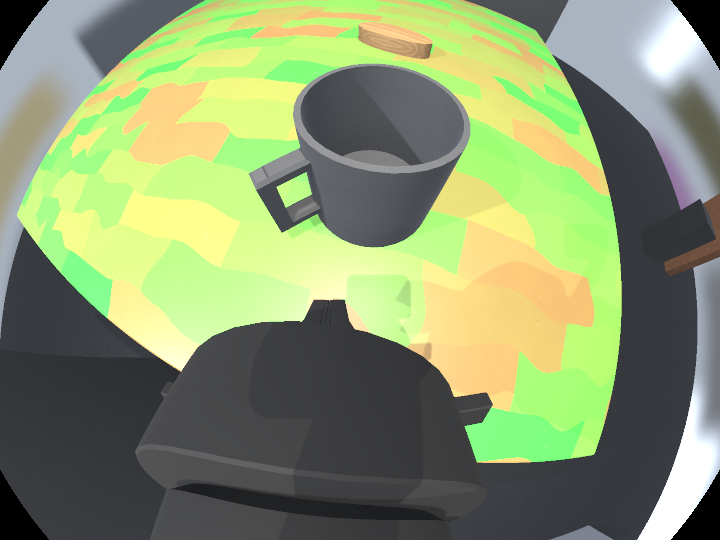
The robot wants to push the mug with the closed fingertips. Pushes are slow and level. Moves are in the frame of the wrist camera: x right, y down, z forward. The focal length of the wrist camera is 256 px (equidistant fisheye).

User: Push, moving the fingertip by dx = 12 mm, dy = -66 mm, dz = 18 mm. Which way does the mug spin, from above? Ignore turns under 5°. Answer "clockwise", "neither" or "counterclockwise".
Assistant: neither

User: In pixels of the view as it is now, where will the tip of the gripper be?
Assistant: (356, 182)

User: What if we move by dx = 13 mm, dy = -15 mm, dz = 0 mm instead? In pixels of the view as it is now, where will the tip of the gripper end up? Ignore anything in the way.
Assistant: (357, 278)
